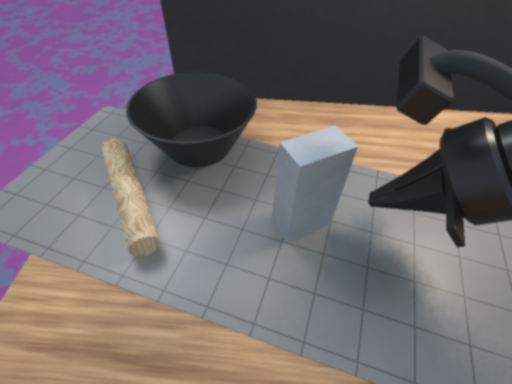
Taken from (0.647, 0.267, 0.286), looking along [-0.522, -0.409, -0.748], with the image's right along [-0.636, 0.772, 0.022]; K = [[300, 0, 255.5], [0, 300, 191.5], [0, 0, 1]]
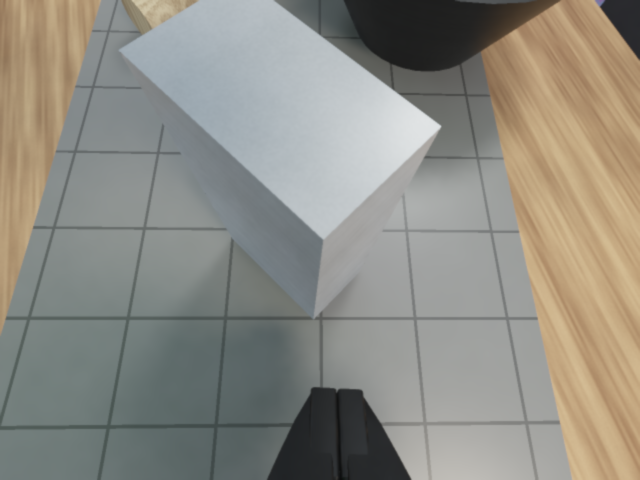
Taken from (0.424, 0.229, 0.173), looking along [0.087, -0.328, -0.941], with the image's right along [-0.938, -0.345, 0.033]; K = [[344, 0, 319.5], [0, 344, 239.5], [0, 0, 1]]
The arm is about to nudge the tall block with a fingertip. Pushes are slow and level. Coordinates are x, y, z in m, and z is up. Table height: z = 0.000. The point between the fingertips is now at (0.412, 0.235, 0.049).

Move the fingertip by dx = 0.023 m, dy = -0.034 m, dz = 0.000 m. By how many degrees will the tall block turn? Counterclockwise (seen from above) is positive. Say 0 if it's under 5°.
0
